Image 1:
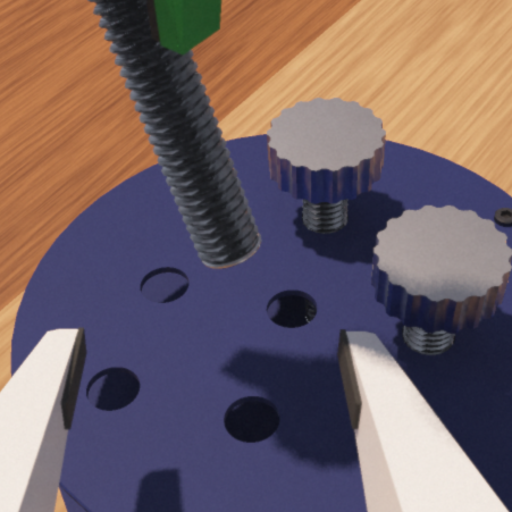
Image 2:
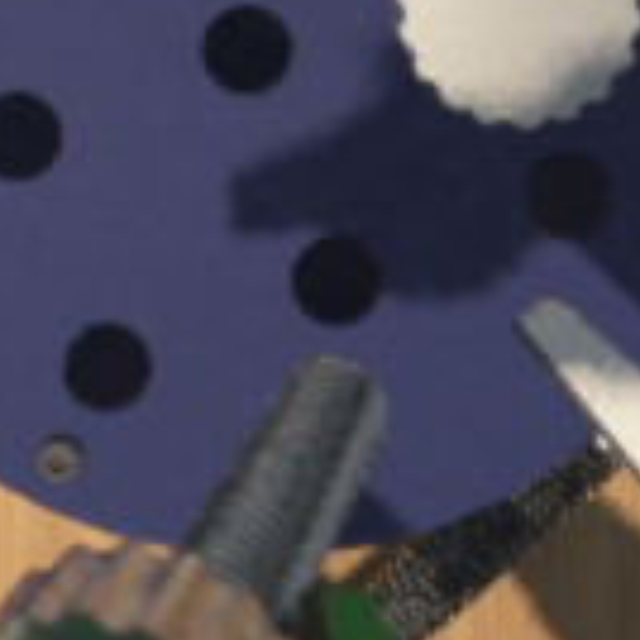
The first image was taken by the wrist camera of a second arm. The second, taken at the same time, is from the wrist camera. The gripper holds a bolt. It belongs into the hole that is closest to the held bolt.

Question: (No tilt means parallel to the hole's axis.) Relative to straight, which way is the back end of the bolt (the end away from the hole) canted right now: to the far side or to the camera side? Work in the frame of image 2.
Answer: Camera side
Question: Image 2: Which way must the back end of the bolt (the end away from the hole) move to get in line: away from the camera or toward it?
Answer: Away from the camera
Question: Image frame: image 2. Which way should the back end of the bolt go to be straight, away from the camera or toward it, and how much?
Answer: Away from the camera, 4 degrees.
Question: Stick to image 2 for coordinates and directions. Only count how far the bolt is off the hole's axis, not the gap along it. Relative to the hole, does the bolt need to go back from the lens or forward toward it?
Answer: Back from the lens, 4.9 mm.
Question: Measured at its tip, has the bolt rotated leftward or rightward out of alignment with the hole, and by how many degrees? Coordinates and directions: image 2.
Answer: Rightward, 19°
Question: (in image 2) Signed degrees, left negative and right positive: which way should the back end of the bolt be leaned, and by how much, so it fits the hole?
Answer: +19°
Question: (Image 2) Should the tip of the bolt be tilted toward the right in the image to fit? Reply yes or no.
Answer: no
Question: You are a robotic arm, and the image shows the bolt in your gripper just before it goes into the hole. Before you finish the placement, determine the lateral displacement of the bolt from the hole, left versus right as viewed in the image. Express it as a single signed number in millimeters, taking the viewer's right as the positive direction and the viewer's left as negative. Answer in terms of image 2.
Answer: -3.3 mm
